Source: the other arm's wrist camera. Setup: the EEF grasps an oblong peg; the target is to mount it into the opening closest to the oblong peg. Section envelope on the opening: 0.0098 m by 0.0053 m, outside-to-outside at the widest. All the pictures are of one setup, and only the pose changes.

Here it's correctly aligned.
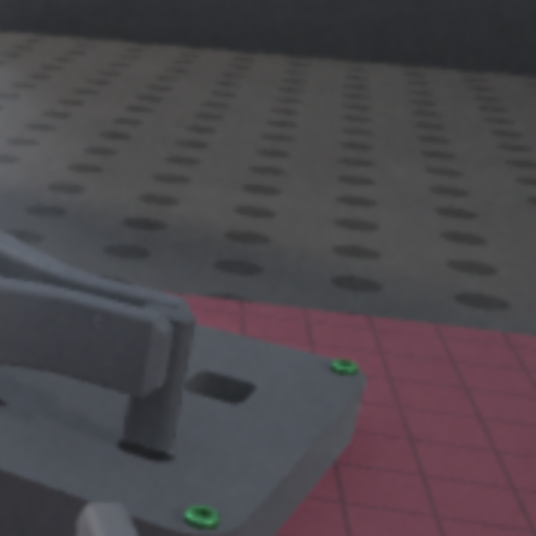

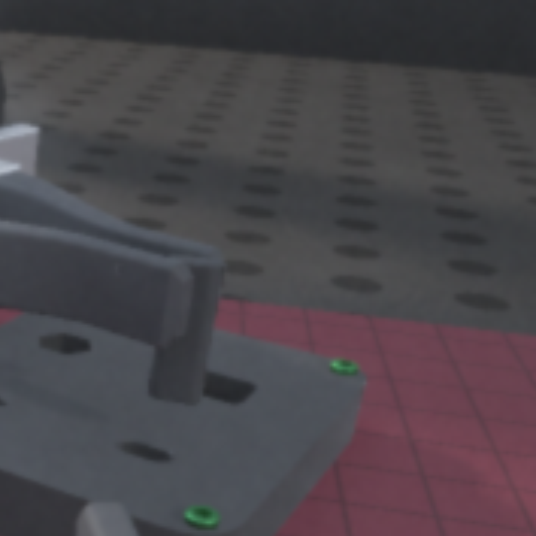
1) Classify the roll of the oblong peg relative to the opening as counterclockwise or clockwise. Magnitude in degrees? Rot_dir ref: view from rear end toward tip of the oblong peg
Counterclockwise, 18°
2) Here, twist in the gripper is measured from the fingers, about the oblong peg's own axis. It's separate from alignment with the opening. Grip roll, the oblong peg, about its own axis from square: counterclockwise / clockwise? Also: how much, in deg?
Counterclockwise, 26°

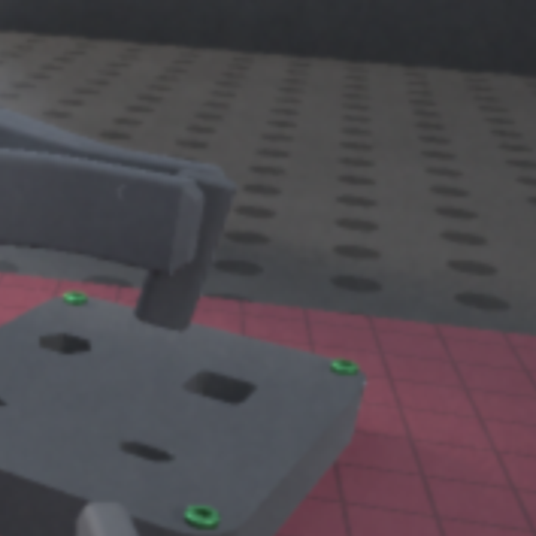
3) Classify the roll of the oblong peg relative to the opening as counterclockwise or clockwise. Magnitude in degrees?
Counterclockwise, 22°
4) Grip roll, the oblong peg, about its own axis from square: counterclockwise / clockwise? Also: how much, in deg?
Counterclockwise, 22°

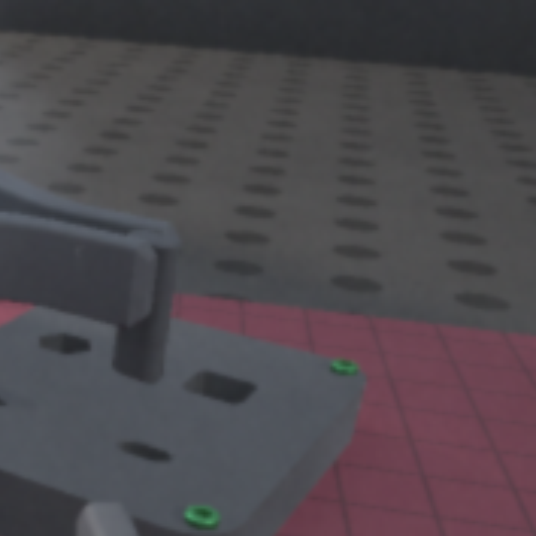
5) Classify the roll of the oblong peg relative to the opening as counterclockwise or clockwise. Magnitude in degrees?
Clockwise, 9°
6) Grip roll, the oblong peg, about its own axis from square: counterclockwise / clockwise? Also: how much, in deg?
Clockwise, 9°

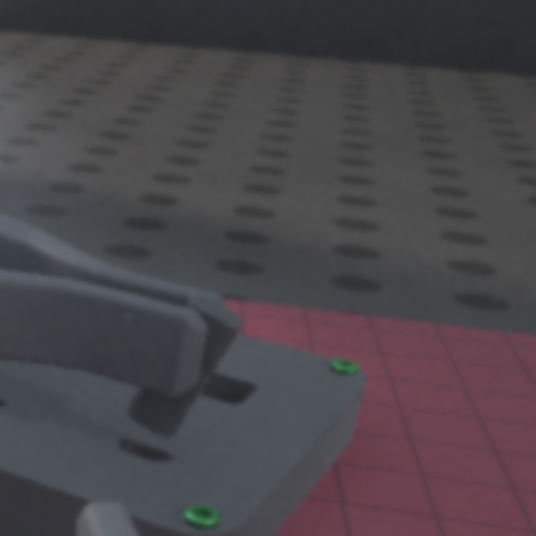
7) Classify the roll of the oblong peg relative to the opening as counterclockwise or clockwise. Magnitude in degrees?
Counterclockwise, 8°
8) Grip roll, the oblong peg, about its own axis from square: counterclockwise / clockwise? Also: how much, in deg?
Counterclockwise, 9°

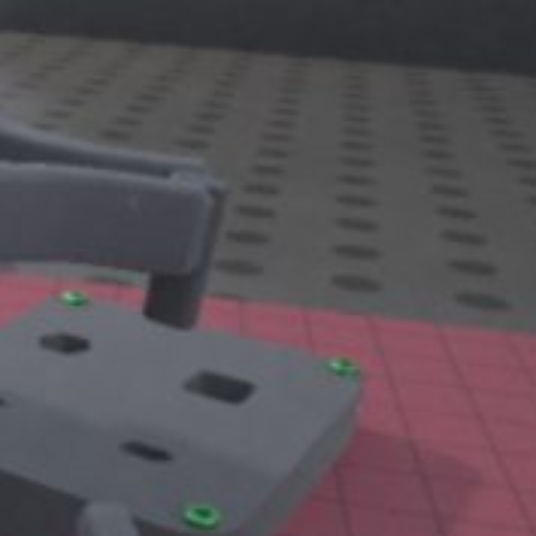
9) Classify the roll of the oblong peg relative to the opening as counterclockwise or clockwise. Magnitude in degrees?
0°
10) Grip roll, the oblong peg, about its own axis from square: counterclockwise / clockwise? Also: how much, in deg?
Clockwise, 22°

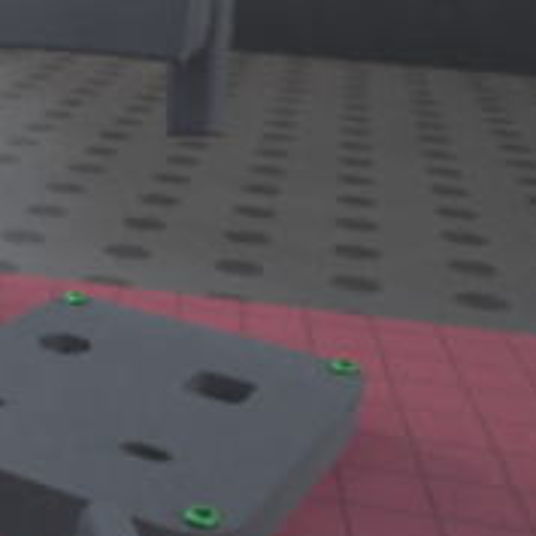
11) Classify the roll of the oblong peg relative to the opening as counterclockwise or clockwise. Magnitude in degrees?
Clockwise, 9°
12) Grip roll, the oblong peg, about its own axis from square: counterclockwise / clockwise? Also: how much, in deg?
Clockwise, 17°

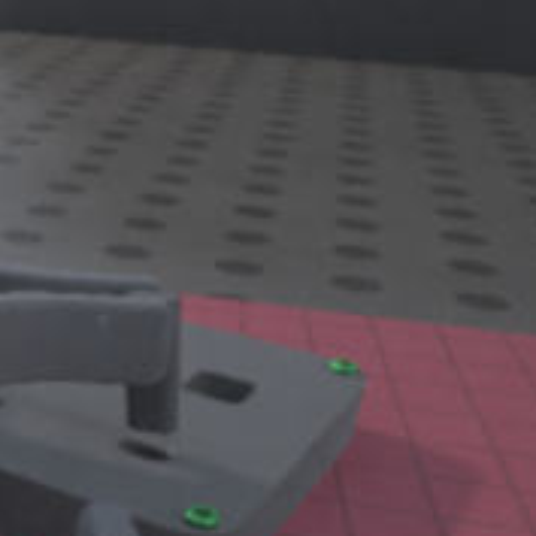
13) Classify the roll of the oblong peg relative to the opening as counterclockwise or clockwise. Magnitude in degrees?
Counterclockwise, 7°
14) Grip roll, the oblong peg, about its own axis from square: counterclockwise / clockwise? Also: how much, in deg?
Clockwise, 25°
